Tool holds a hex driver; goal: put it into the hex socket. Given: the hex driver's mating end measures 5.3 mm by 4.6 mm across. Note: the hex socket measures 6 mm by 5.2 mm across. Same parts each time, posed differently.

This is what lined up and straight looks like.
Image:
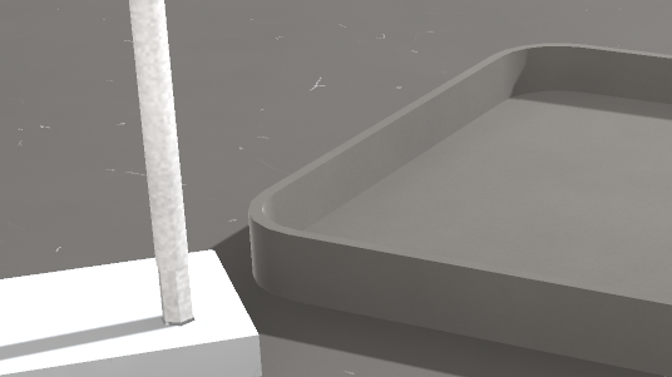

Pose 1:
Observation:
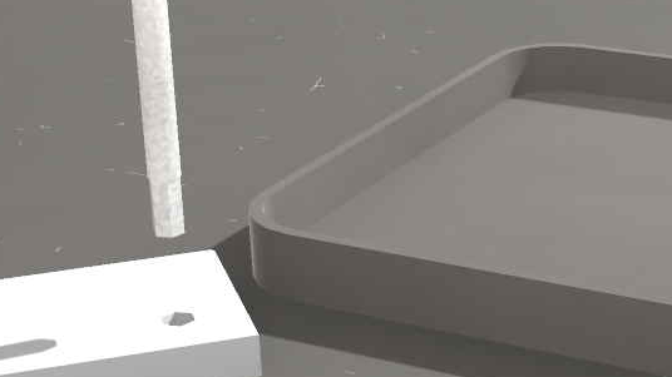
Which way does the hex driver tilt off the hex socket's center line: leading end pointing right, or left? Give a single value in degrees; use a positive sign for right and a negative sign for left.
-0.7
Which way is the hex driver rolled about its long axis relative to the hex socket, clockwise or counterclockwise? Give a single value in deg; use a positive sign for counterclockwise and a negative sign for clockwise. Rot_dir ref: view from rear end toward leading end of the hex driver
0.0
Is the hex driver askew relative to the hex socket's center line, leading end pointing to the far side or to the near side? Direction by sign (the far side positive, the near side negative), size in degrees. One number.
0.0
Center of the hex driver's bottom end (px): [169, 233]
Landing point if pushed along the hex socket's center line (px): [177, 318]
